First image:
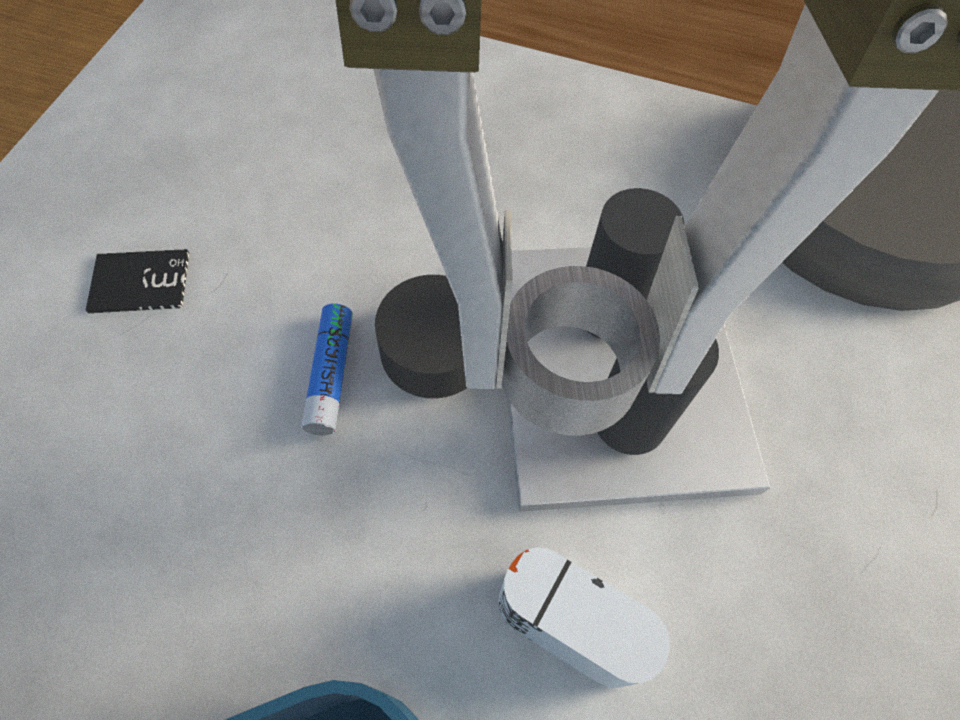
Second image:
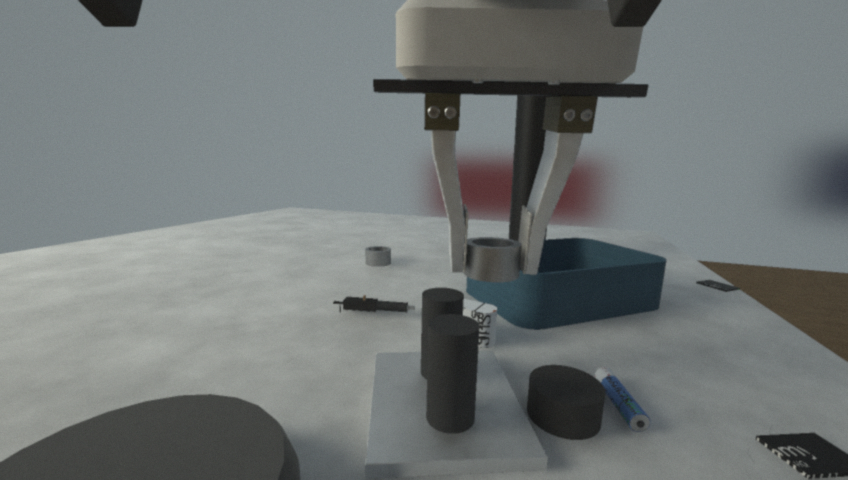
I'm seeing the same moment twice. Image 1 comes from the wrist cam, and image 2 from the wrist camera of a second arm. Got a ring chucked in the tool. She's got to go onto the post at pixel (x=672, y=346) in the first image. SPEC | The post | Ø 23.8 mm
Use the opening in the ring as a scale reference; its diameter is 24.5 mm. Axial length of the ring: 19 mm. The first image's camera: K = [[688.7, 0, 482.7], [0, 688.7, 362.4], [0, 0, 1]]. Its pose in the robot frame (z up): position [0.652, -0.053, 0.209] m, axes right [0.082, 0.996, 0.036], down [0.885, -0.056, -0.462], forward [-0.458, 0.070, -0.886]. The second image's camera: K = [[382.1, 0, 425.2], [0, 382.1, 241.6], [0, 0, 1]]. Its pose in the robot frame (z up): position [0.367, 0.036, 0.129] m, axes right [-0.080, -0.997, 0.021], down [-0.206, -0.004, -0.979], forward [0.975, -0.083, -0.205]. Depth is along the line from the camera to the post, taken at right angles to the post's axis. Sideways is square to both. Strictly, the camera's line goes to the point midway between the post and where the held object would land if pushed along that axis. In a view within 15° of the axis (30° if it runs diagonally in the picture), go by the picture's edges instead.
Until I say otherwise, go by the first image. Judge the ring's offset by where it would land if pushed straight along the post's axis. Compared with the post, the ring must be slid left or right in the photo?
Right
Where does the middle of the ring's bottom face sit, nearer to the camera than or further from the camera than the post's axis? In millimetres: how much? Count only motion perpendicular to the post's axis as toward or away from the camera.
nearer, 23.7 mm
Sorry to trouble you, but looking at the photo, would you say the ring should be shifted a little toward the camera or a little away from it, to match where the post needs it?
away
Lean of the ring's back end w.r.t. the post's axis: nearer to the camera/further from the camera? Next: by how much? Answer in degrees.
0°
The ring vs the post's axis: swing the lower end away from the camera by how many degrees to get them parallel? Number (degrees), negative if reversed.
0
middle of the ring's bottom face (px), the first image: [569, 370]
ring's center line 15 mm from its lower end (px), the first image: [579, 339]
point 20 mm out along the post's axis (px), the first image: [697, 304]
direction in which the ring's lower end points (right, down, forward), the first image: [-0.04, 0.46, 0.89]
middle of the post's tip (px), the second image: [442, 294]
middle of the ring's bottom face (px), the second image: [490, 274]
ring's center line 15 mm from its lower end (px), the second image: [492, 249]
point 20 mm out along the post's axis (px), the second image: [443, 260]
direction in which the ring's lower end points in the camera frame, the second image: [-0.02, 0.98, 0.20]
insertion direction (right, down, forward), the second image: [-0.02, 0.98, 0.20]
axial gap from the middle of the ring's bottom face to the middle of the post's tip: 8.9 mm
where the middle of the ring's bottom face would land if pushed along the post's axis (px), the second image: [490, 288]
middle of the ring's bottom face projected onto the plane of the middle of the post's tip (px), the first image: [563, 387]
